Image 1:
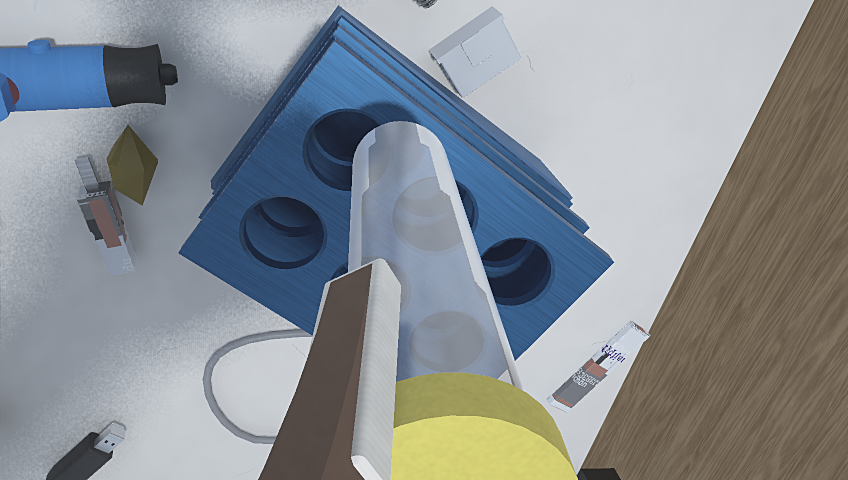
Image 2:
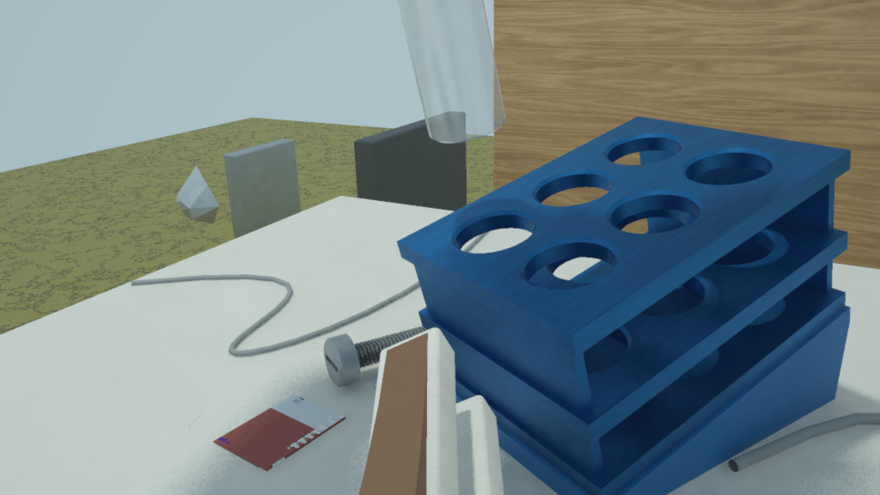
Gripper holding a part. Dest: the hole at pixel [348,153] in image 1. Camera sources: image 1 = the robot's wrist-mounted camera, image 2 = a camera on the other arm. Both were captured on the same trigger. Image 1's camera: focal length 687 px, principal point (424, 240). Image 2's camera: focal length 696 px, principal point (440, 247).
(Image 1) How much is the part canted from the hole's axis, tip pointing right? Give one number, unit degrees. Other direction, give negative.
0
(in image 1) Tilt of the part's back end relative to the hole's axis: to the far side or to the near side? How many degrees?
1° to the far side
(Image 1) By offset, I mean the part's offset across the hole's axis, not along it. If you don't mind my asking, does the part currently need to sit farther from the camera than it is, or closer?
farther
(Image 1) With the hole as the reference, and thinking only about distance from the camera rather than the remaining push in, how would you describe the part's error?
Closer to the camera than the target
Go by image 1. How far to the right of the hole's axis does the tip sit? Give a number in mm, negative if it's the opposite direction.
14
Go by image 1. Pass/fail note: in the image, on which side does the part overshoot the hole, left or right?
Right
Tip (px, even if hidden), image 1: (400, 166)
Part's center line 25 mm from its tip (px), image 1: (405, 203)
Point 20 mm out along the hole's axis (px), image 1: (346, 175)
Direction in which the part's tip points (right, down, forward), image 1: [-0.08, -0.44, 0.90]
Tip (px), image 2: (467, 129)
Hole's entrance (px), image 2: (493, 230)
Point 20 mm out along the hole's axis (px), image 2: (480, 173)
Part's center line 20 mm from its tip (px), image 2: (454, 67)
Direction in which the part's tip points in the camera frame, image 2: [0.22, 0.86, 0.45]
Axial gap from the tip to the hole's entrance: 29 mm
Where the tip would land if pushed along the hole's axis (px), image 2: (486, 210)
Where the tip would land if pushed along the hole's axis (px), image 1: (396, 134)
